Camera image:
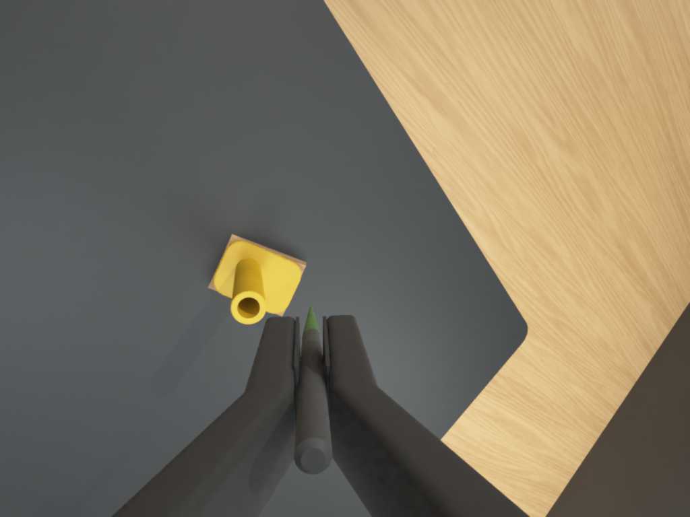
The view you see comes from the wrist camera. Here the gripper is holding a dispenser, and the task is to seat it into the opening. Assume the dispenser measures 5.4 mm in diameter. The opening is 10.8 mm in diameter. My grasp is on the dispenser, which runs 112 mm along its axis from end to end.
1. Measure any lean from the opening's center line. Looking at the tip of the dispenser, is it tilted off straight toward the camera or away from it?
Away

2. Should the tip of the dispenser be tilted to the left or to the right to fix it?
The tip should be tilted to the left.

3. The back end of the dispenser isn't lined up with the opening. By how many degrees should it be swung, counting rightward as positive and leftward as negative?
+6°

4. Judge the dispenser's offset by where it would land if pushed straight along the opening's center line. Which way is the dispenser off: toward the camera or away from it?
Toward the camera, 8 mm.

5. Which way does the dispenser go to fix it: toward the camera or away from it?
Away from the camera, 8 mm.

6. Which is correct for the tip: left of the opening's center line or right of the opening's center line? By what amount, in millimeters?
Right, 26 mm

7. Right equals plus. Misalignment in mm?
26 mm
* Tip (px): (310, 307)
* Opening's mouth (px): (248, 307)
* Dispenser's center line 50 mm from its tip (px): (311, 341)
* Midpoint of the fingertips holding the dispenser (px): (311, 350)
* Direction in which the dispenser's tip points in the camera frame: [-0.08, -0.08, 0.99]
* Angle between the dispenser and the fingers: 19°
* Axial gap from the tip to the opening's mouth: 44 mm
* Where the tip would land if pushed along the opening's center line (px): (298, 280)
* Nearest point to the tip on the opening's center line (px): (249, 341)
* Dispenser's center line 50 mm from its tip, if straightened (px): (335, 360)
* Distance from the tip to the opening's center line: 27 mm
